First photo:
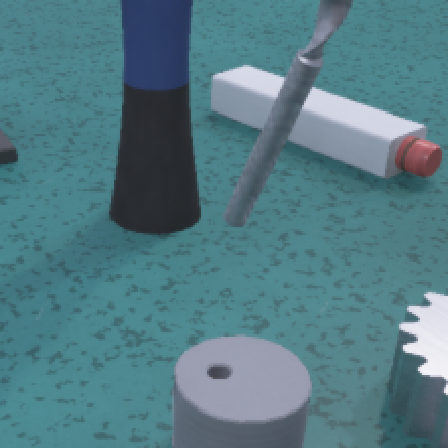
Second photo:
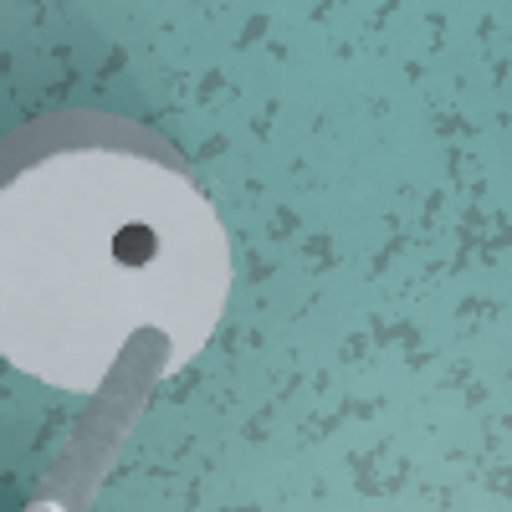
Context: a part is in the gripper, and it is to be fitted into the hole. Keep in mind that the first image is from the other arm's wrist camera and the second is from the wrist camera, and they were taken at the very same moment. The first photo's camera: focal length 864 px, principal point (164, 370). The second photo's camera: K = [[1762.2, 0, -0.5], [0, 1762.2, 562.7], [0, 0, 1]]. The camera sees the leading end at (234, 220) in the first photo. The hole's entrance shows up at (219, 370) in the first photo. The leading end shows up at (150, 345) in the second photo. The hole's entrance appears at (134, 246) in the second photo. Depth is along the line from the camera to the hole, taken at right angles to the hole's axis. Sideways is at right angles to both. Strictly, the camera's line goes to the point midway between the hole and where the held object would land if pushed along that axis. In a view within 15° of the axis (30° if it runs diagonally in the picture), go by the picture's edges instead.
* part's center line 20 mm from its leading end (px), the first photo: (288, 105)
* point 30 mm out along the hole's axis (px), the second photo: (182, 358)
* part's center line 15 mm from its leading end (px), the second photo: (97, 437)
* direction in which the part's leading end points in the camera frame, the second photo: [0.30, -0.51, 0.80]
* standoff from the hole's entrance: 28.6 mm
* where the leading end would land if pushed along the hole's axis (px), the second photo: (110, 240)
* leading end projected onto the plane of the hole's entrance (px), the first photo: (223, 378)

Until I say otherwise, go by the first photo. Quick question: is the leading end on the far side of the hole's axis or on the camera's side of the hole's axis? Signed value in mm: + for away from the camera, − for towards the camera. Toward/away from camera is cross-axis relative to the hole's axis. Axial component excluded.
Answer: -2.1

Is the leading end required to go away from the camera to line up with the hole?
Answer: yes

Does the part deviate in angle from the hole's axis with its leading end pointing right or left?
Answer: left

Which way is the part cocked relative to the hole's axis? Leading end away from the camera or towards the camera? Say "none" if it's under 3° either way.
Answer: away

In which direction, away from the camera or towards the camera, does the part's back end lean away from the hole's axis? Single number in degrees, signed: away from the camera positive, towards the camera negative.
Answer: -13
